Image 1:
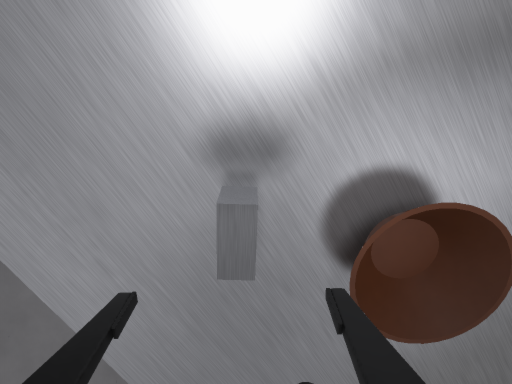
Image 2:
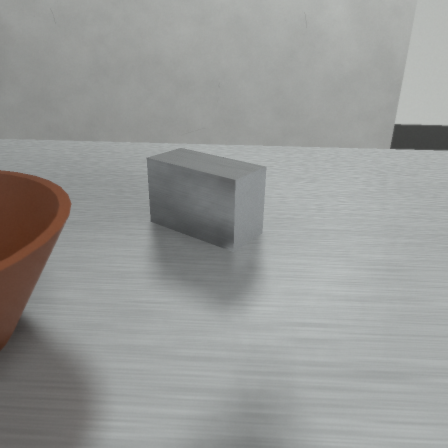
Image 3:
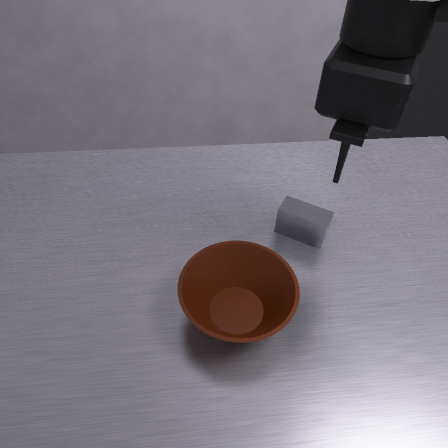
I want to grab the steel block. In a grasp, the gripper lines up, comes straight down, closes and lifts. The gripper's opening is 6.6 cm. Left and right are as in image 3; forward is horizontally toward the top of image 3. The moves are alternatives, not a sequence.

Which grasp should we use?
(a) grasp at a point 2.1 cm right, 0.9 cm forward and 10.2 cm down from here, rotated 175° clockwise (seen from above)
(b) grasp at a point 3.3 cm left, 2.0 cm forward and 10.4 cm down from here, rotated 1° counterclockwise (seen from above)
(b)

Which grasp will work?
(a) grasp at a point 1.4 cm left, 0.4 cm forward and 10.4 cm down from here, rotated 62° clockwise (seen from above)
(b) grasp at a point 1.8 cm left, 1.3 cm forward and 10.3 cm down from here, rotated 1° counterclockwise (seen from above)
(b)

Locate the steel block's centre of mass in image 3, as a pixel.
[303, 222]

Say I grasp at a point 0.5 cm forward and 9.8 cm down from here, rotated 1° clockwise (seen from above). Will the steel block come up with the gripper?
Yes.

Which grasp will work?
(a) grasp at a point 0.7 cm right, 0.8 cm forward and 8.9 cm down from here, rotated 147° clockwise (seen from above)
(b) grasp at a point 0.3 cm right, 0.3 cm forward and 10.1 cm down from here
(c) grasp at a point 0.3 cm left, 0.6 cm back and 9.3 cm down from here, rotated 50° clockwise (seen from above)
(b)

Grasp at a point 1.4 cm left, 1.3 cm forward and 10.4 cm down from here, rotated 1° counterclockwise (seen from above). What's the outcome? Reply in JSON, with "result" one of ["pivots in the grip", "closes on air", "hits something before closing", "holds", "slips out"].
{"result": "holds"}
